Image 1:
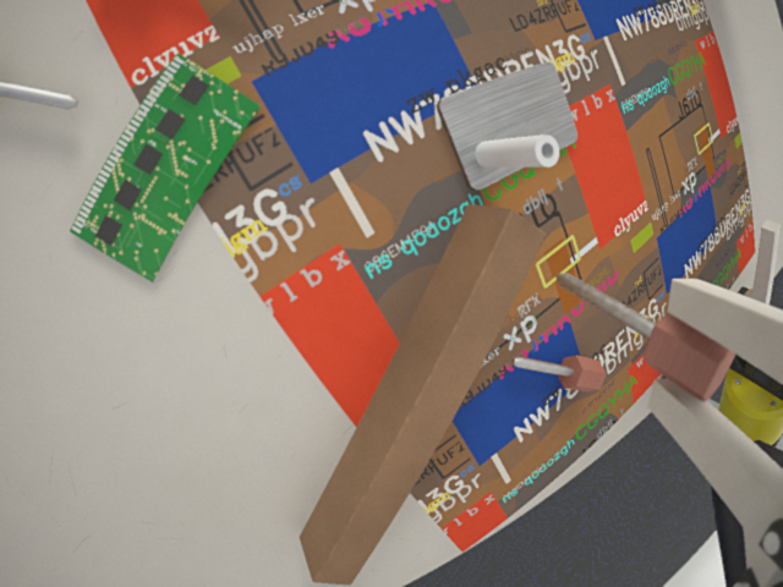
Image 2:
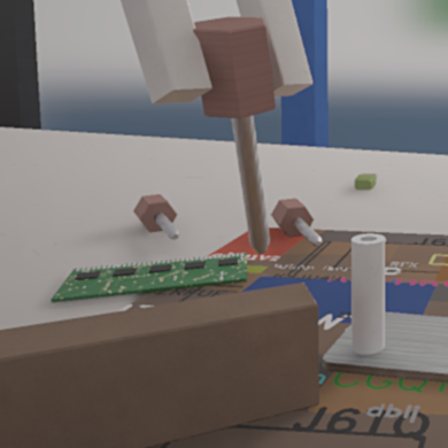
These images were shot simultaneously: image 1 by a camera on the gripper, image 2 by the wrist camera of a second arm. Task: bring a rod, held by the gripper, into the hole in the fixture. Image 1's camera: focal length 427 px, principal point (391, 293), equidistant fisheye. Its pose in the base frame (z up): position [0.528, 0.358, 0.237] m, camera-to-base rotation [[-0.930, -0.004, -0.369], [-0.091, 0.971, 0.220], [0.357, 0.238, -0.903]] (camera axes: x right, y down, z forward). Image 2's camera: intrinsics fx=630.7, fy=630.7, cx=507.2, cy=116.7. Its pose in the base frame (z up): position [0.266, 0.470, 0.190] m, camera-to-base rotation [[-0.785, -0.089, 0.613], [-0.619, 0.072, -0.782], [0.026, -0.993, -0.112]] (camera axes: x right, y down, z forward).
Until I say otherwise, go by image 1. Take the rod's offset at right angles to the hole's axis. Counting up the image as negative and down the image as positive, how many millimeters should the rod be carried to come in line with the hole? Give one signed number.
-42.3 mm

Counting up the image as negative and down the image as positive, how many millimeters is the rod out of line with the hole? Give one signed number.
+42.3 mm

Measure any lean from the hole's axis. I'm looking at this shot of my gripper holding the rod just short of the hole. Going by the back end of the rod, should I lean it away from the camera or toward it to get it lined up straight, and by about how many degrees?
Toward the camera, 8°

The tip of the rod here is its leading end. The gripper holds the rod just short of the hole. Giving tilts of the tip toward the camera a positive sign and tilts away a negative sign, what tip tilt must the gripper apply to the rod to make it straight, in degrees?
-8°

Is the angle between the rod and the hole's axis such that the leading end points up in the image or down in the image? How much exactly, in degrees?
Up, 11 deg

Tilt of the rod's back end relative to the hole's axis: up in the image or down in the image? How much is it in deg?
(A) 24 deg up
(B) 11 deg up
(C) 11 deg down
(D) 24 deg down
C

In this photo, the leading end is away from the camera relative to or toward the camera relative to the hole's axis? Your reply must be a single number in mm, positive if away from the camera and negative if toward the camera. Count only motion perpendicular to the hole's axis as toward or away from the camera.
+4.9

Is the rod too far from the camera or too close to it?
Too far from the camera, by 4.9 mm.

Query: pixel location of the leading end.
(558, 276)

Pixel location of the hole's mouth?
(547, 150)

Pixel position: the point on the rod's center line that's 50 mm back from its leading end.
(680, 348)

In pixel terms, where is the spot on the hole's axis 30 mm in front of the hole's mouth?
(614, 148)

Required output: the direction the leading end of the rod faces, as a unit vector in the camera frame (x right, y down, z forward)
[-0.45, -0.42, 0.79]

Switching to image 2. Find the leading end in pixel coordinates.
(261, 251)

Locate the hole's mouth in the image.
(368, 238)

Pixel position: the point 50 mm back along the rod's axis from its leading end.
(236, 79)

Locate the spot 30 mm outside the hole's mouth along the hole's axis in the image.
(368, 151)

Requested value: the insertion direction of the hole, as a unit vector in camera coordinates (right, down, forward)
[-0.03, 0.99, 0.11]

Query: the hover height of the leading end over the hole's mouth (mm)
7.1 mm

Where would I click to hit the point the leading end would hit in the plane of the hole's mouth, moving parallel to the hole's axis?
(261, 276)

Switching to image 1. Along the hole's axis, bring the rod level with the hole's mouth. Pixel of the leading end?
(545, 272)

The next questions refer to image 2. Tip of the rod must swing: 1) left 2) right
1

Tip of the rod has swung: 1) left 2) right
2
